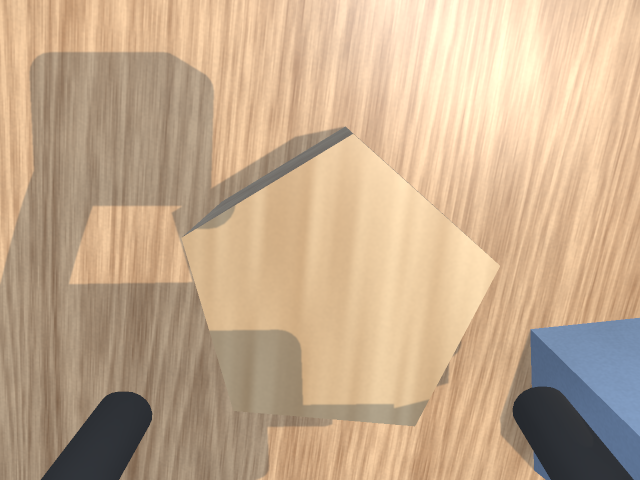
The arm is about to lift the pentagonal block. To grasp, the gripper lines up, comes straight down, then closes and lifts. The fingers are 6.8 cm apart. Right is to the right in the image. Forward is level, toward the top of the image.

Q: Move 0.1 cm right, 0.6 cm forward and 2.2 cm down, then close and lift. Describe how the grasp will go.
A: It's held firmly, and lifts cleanly.

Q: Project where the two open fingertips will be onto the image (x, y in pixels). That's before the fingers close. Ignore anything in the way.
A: [185, 335] and [483, 331]

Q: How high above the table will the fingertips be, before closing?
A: 1.3 cm

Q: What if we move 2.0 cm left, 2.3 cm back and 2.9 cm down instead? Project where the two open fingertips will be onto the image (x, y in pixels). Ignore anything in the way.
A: [118, 425] and [383, 422]
